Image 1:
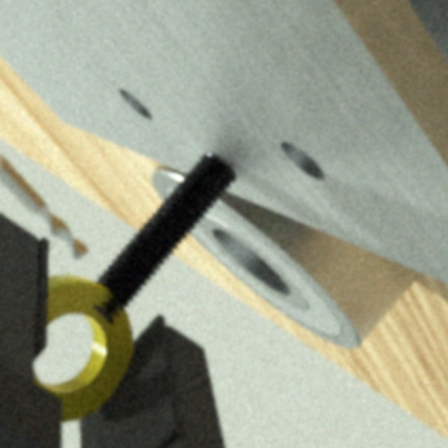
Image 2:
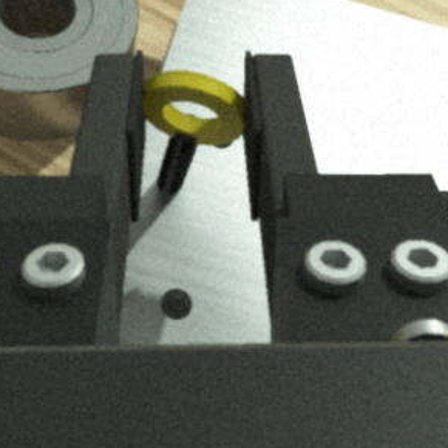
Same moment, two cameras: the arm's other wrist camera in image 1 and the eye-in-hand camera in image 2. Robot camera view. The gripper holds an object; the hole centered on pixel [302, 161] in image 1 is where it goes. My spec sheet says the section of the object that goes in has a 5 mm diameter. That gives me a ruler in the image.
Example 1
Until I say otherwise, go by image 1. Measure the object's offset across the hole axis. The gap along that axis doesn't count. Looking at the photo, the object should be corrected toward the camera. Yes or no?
Yes
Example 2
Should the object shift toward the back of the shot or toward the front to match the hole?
Toward the front
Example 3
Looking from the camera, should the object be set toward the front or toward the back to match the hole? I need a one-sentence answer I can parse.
It should be set toward the front.
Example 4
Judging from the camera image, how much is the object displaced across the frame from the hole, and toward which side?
6 mm toward the left
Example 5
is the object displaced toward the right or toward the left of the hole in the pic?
toward the left
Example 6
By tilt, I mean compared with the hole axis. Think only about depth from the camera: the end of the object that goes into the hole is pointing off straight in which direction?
Away from the camera
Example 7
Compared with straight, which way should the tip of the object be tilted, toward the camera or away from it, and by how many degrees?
Toward the camera, 5°
